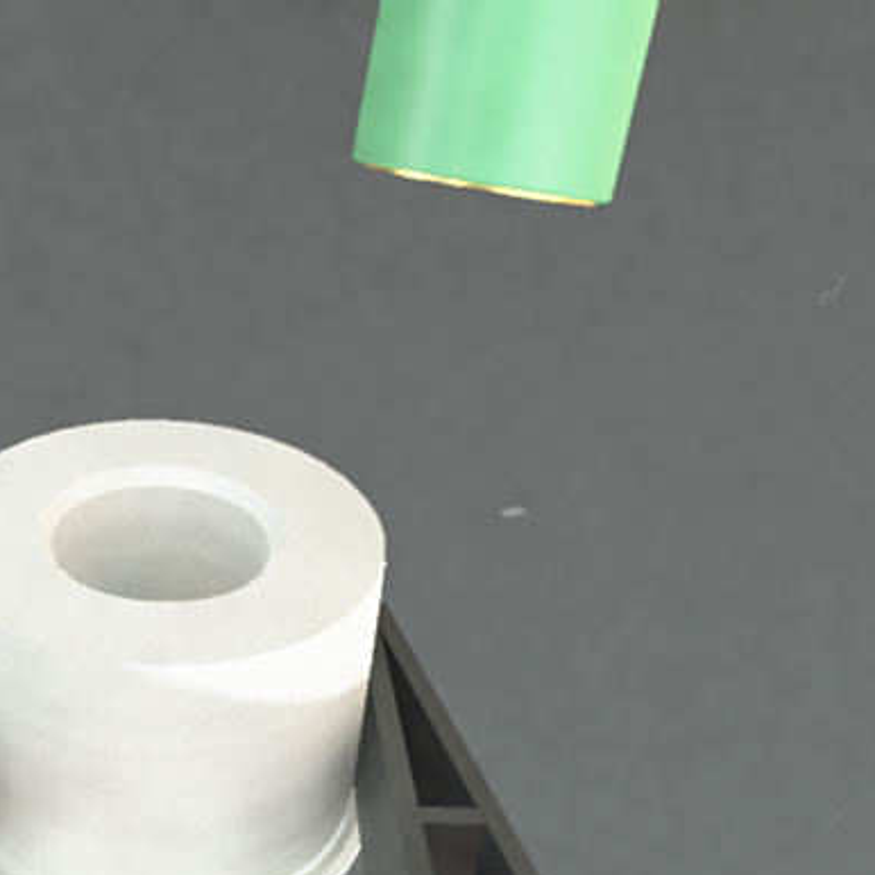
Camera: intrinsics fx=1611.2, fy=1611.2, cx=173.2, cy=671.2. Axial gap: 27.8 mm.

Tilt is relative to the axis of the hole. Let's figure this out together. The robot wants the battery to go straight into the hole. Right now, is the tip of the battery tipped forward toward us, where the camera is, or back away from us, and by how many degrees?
Forward toward us, 18.3 degrees.
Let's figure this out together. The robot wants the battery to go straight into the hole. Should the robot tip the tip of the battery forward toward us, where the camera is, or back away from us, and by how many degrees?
Back away from us, 18.3 degrees.
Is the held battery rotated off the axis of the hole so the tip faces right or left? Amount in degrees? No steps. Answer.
left, 5.1 degrees
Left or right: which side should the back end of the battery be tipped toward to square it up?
Left
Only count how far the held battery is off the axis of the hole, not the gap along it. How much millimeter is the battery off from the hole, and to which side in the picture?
17 mm to the right
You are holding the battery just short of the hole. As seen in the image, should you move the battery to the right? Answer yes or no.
No
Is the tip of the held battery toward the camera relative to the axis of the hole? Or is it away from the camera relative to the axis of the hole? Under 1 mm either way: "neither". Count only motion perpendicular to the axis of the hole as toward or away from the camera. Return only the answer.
toward
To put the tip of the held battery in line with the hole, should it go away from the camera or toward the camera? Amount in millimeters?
away, 5 mm
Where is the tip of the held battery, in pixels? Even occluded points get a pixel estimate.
[478, 184]
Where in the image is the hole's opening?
[161, 529]
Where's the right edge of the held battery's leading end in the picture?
[606, 206]
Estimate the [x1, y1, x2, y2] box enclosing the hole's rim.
[51, 473, 270, 592]
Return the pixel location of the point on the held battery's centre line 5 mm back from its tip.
[499, 89]
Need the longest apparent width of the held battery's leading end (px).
260 px
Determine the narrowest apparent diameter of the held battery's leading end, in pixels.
8 px
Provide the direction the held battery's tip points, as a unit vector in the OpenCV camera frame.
[-0.16, 0.93, 0.34]
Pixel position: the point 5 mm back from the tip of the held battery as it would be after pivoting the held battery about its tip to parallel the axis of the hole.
[493, 93]
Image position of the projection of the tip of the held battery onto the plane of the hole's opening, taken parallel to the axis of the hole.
[414, 596]
